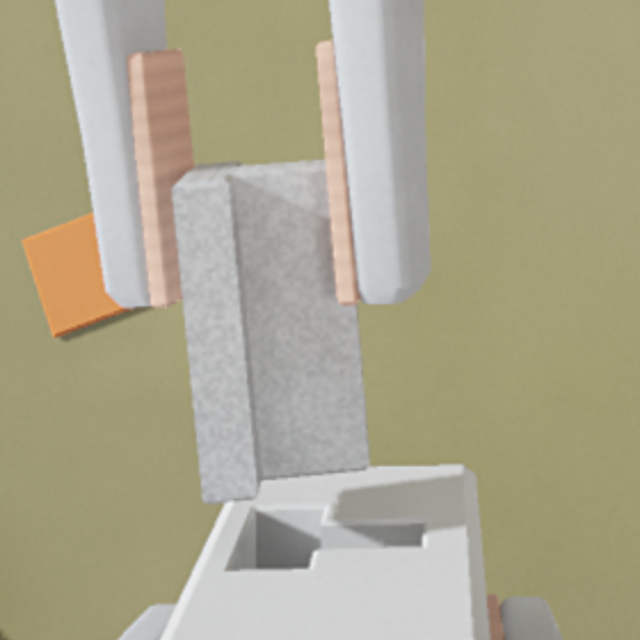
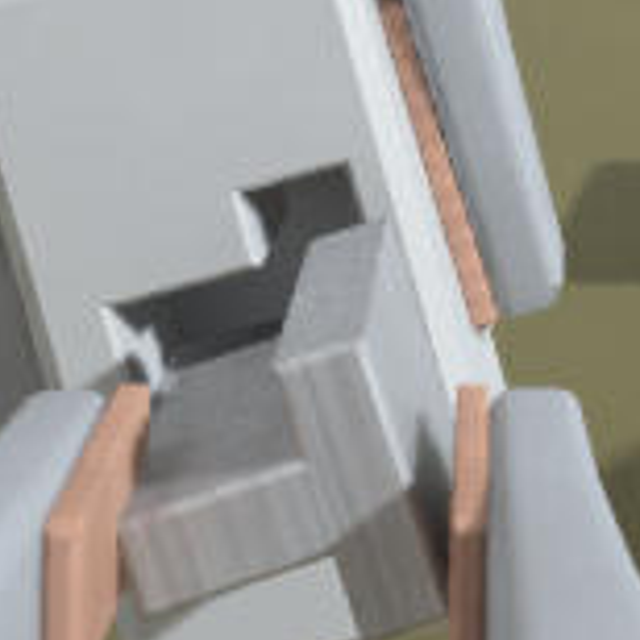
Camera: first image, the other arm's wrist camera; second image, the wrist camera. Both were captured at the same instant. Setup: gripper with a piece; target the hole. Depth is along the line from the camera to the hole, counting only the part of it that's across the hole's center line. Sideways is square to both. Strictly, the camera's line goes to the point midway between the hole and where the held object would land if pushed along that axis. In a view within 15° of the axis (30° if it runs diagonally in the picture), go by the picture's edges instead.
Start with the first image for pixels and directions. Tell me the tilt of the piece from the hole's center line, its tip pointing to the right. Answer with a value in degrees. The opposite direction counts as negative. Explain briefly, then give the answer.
Tip at (291, 470)
30 mm back along its center line: (267, 207)
If it were straight, that would be at (286, 205)
The difference has a component of 18.8 px to the left
At about 9.19 px/mm, that's 18.8 / 9.19 = 2.0 mm
Its tail end leans asin(2.0 / 30) = 4° that way, so its tip points to the right
So: 4
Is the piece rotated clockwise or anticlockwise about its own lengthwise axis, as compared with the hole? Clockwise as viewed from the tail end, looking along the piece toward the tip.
Anticlockwise
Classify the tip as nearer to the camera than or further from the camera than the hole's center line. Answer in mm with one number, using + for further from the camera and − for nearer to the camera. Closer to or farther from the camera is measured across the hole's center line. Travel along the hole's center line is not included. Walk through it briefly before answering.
The first image: tip at (291, 470), hole at (333, 533)
The second image: tip at (309, 368), hole at (252, 328)
Let g be the gap along the axis, d the offset away from the first image's camera, and s the offset to the right in the first image
s ≈ -4.5 mm
In the first image it looks 7.1 mm out along the axis: 0.94 g + 0.33 d = 7.1
In the second image it looks 5.0 mm across the axis (right is positive): 0.72 d - 0.7 s = 5.0
Solving: g = 6.7 mm, d = 2.6 mm
So: 2.6
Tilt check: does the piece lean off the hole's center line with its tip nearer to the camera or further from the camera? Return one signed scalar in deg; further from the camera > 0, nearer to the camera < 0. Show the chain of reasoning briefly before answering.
If it were straight, the piece would be seen about 73° from end-on
It's seen about 71° from end-on
Its tail end leans 73 - 71 = 2° nearer to the camera, so its tip points further from the camera
So: 2
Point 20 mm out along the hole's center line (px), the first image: (330, 357)
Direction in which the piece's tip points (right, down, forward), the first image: [0.07, 0.99, 0.13]
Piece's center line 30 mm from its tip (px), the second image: (274, 502)
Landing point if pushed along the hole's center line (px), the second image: (320, 338)
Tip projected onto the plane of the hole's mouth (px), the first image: (292, 528)
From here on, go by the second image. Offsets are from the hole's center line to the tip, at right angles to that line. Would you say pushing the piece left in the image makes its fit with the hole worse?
No
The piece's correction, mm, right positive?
-5.0 mm
